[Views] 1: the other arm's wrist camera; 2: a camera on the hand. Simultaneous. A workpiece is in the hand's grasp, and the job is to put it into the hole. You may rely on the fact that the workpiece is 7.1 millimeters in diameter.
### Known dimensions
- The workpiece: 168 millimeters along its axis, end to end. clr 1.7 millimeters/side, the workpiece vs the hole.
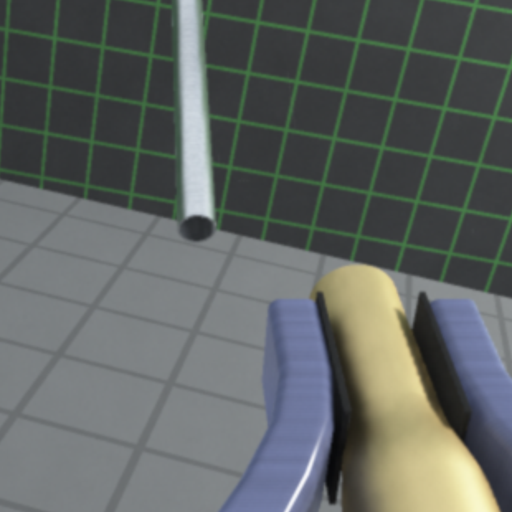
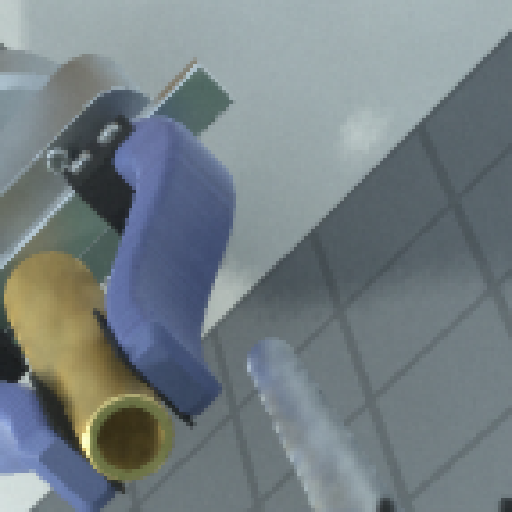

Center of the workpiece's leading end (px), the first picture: (196, 228)
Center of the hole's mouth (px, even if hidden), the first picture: (351, 300)
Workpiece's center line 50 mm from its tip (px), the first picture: (189, 65)
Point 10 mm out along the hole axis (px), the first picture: (341, 266)
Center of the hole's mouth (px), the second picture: (129, 438)
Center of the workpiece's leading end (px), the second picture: (271, 362)
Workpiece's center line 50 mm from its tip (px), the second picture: (302, 417)
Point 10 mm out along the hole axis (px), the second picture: (141, 459)
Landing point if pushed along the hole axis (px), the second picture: (238, 323)
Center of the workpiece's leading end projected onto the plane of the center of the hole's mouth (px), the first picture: (203, 296)
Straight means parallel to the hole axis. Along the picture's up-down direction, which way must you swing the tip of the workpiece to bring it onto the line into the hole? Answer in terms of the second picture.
Upward
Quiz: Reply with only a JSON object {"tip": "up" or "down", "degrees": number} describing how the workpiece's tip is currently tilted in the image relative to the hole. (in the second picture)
{"tip": "down", "degrees": 9}
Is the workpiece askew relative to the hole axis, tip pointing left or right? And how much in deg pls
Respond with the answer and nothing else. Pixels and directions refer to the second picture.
Right, 10 degrees
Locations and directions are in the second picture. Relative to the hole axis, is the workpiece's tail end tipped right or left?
Left
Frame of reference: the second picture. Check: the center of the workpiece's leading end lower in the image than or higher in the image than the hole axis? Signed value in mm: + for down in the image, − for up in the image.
-18
